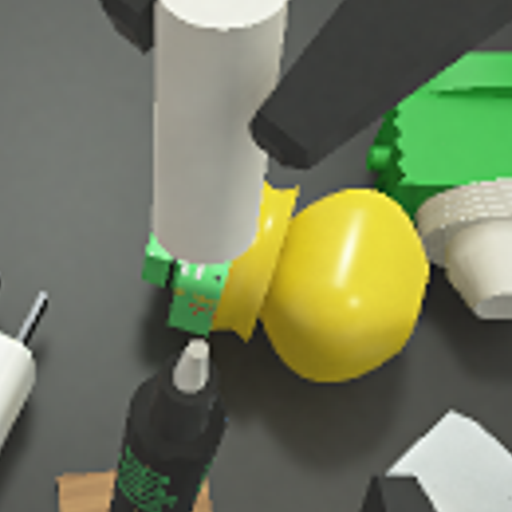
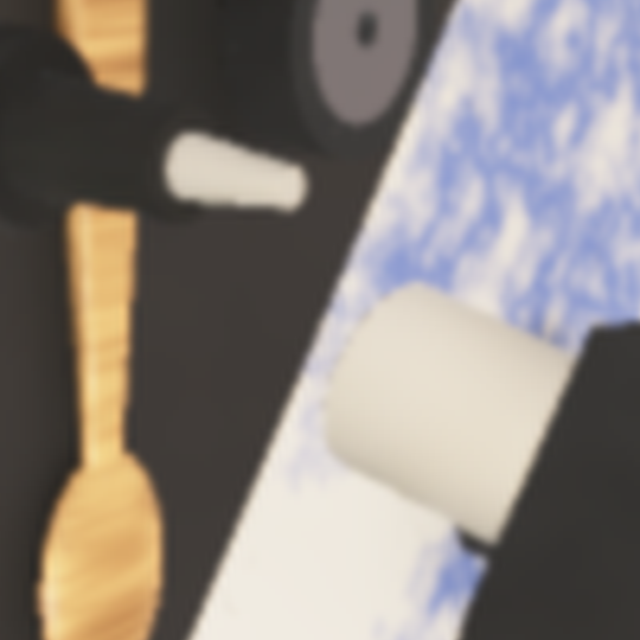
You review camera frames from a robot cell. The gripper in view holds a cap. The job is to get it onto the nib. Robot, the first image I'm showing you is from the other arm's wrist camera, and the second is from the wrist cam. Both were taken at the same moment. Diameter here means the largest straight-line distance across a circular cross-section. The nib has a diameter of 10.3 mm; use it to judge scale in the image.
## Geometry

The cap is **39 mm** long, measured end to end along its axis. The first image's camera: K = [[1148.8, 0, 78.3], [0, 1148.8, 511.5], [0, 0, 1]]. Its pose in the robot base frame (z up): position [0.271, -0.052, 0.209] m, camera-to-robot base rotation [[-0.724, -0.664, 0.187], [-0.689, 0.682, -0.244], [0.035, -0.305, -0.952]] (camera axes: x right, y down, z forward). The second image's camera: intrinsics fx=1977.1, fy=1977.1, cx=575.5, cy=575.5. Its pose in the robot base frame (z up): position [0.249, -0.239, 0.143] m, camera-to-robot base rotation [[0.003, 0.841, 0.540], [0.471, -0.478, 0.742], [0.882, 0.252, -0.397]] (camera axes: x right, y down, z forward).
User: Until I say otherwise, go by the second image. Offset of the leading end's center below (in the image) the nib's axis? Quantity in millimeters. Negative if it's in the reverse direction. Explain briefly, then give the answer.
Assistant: Leading end at (383, 373), nib at (292, 187)
Gap along the axis ≈ 13.3 mm
Pushed straight on, it lands at (236, 336)
Its miss has a component of 157.8 px down in the image
Scale that way ≈ 13.1 px/mm
Offset = 157.8 / 13.1 = 12.0 mm
=> 12.0

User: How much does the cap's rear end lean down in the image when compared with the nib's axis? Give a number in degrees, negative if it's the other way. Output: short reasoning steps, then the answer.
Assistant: Leading end at (383, 373)
10 mm back along its center line: (493, 429)
If it were straight, that would be at (500, 403)
The difference has a component of 27.6 px down in the image
At about 13.93 px/mm, that's 27.6 / 13.93 = 2.0 mm
Its rear end leans asin(2.0 / 10) = 12° that way, so its leading end points up in the image
=> 12

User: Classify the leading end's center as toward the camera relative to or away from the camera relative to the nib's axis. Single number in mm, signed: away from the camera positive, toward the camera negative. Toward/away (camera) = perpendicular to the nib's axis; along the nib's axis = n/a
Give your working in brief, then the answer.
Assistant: The second image: leading end at (383, 373), nib at (292, 187)
The first image: leading end at (204, 226), nib at (198, 349)
Let g be the gap along the axis, d the offset away from the second image's camera, and s the offset downward in the second image
s ≈ 12.0 mm
In the second image it looks 8.9 mm out along the axis: 0.83 g + 0.56 d - 0.03 s = 8.9
In the first image it looks -4.1 mm across the axis (right is positive): -0.82 d - 0.57 s = -4.1
Solving: g = 13.4 mm, d = -3.3 mm
=> -3.3

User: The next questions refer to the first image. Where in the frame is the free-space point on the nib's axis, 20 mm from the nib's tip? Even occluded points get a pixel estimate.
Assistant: (218, 282)

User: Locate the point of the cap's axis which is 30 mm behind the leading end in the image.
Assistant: (218, 48)

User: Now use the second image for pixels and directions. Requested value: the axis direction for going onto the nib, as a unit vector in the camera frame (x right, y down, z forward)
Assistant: [-0.88, -0.25, 0.40]

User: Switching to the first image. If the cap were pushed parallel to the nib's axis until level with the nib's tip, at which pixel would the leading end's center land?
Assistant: (192, 273)

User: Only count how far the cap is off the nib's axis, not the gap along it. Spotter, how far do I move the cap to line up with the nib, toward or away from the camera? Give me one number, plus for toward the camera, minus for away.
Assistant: +11.9 mm

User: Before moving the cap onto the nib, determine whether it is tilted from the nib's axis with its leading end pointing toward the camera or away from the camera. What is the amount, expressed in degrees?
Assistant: toward, 9 degrees
